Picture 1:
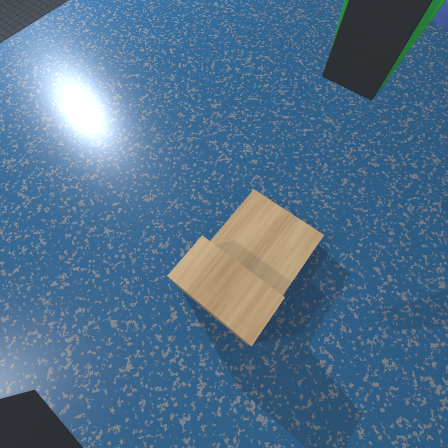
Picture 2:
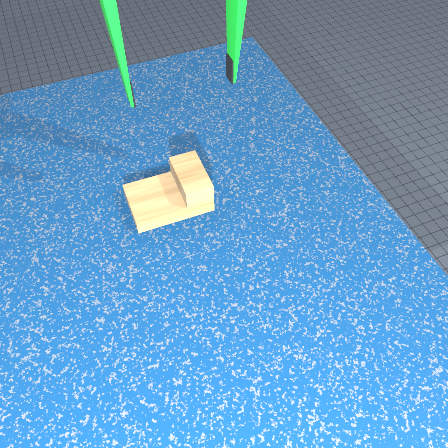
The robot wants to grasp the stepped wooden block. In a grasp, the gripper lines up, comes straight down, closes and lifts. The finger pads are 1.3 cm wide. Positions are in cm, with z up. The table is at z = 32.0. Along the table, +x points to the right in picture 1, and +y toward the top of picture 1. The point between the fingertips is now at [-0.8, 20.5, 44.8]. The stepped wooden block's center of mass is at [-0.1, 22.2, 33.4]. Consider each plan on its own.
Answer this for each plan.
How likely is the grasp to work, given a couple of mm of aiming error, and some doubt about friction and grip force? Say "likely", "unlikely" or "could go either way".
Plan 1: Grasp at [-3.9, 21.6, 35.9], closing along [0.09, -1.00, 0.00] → unlikely
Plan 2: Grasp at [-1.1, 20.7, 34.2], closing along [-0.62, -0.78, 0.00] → likely
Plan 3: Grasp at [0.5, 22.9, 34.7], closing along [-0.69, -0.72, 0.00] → could go either way
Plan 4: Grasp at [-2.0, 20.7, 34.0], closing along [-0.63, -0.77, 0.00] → likely
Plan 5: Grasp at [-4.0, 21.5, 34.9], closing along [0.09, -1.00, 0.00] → unlikely
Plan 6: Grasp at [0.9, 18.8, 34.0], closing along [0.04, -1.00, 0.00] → unlikely
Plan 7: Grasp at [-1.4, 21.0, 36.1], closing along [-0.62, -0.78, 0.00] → unlikely
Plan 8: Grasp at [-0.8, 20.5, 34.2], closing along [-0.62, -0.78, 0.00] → likely
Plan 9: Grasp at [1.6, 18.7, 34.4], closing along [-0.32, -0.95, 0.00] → unlikely
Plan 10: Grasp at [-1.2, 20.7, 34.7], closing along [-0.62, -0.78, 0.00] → likely
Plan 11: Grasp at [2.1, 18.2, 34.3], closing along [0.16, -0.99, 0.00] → unlikely
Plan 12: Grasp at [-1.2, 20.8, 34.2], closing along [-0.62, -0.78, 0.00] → likely
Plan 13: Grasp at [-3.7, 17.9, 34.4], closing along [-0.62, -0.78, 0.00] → unlikely
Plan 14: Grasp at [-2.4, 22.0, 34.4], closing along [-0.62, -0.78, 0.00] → likely
